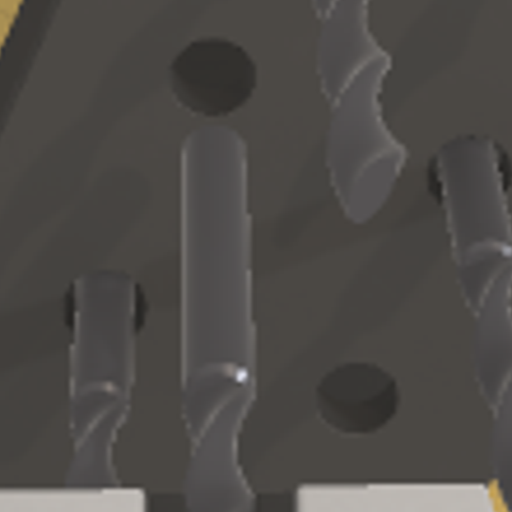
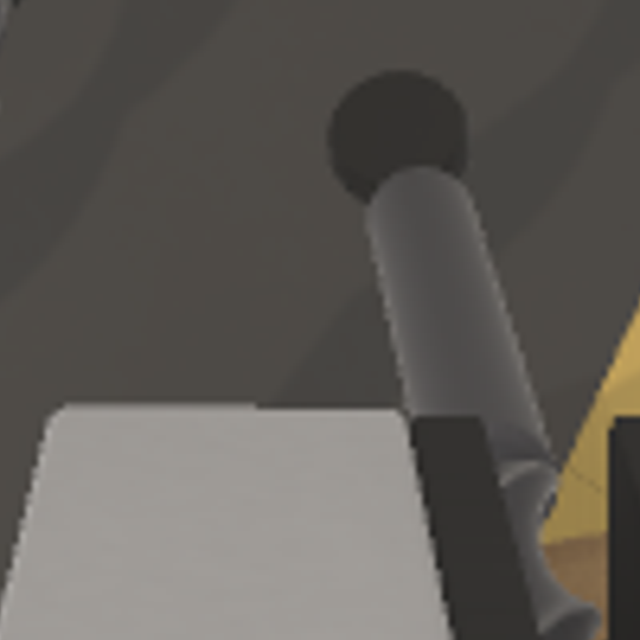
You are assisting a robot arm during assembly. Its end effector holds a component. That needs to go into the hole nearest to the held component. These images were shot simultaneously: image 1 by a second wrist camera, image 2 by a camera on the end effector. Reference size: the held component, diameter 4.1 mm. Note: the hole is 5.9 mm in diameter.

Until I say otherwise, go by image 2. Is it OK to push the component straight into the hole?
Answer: Yes. It's lined up and straight, so guide it straight in.
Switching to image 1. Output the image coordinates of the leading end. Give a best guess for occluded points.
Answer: [213, 150]
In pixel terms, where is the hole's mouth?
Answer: [212, 78]
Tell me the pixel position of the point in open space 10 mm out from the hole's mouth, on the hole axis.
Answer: [213, 151]
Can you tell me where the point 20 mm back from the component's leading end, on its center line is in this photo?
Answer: [217, 322]
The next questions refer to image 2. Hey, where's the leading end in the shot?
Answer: [420, 215]
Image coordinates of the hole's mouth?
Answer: [400, 142]
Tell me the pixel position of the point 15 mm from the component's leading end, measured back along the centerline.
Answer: [456, 350]
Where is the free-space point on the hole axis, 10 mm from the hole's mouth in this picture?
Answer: [420, 216]
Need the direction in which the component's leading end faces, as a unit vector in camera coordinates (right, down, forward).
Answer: [0.01, -0.11, 0.99]
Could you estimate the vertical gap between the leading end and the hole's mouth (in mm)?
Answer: 10
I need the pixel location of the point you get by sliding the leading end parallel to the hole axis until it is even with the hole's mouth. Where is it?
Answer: [400, 142]
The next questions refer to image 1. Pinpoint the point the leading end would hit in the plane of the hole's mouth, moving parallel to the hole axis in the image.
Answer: [212, 78]
